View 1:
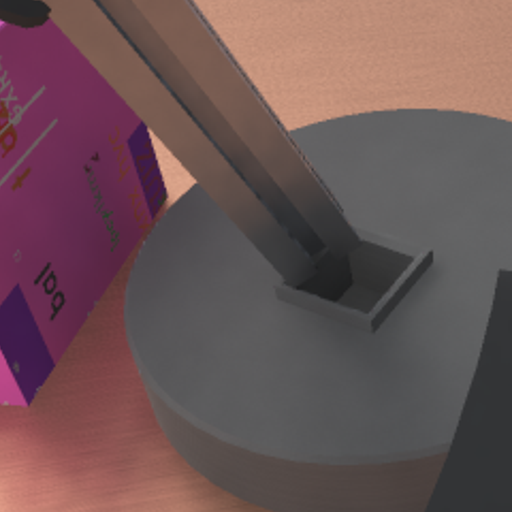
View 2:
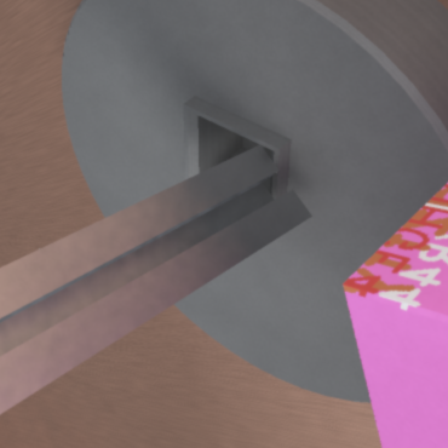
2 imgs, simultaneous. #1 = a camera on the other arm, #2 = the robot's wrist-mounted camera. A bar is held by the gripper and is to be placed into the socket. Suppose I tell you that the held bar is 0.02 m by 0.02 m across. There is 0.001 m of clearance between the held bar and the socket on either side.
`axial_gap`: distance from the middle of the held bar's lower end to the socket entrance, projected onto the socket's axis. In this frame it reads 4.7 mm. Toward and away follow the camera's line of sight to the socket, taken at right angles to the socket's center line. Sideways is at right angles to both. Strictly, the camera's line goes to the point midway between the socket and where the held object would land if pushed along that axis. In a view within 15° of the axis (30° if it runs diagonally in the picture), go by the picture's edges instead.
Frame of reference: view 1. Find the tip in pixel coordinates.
(313, 239)

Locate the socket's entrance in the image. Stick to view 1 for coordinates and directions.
(354, 266)

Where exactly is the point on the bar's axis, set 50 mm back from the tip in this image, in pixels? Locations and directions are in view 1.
(216, 118)

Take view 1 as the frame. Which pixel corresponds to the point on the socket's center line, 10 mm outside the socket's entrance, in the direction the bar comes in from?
(349, 237)

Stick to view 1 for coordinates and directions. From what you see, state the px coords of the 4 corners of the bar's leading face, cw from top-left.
(265, 235), (333, 193), (363, 244), (292, 288)

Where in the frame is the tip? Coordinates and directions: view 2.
(255, 200)

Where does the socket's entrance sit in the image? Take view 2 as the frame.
(228, 170)

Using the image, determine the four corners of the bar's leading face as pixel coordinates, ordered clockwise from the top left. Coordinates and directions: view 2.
(204, 186), (260, 144), (312, 216), (251, 254)

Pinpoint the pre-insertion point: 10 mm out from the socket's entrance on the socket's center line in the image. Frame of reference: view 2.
(202, 191)

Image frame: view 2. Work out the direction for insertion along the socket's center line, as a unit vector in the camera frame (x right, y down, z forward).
[0.75, -0.51, 0.42]

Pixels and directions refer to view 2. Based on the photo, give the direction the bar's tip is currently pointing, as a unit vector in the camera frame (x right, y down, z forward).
[0.70, -0.26, 0.67]

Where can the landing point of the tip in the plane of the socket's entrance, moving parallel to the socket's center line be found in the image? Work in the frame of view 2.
(268, 190)

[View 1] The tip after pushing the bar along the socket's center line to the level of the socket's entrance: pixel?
(316, 253)

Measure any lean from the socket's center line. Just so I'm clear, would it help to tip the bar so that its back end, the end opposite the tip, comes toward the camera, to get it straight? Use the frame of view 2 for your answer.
No

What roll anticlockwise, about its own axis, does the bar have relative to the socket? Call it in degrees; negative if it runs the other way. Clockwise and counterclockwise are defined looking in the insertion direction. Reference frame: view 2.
-35

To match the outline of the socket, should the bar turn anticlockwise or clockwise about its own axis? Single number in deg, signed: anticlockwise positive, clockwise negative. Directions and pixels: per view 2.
35

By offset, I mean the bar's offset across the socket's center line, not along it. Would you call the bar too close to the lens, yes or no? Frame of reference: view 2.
Yes

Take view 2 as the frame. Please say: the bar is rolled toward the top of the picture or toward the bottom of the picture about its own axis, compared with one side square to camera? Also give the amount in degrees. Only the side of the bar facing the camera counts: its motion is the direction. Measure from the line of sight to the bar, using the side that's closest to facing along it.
up, 5°

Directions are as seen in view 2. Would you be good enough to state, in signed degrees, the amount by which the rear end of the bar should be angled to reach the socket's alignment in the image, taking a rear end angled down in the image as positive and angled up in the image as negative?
+7°

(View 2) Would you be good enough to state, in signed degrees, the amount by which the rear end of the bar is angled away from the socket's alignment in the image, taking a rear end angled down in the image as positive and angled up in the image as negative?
-7°

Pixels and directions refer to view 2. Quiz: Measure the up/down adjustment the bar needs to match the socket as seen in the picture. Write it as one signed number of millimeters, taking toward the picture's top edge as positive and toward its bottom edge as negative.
+10 mm

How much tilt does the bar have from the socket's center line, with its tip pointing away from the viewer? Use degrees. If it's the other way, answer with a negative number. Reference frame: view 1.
12

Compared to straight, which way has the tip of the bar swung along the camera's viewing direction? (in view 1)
Away from the camera

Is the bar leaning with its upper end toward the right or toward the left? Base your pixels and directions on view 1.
Its upper end is leaning toward the left.

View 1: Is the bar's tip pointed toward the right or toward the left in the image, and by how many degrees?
Toward the right, 17°
